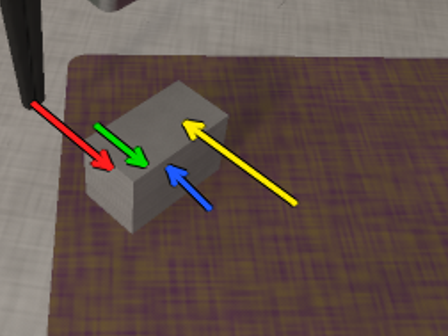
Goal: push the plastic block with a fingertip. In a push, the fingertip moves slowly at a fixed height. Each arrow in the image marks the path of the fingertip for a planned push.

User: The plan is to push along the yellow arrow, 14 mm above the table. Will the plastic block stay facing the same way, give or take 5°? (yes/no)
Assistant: no
